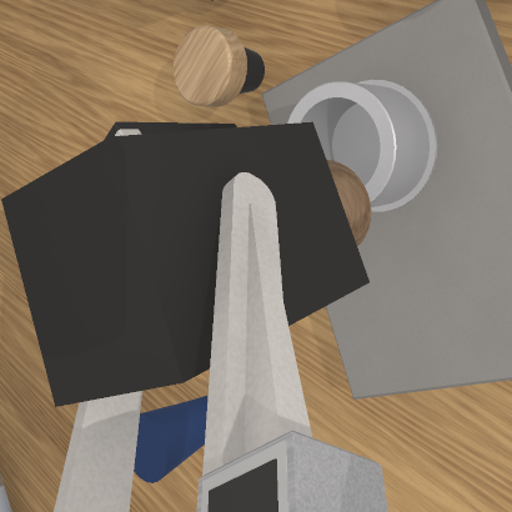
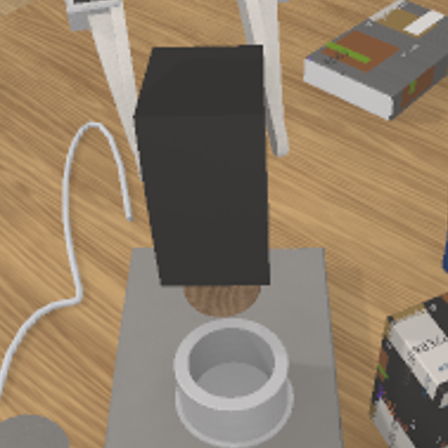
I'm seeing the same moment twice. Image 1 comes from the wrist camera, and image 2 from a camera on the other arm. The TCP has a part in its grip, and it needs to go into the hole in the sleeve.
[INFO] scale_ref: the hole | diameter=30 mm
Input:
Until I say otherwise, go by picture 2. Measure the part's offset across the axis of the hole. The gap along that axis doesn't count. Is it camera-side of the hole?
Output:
No.

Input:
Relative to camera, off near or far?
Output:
Far

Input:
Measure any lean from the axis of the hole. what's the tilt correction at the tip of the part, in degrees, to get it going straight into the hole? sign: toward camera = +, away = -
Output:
-3.8°

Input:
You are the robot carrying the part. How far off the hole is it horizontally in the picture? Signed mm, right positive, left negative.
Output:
-1.1 mm
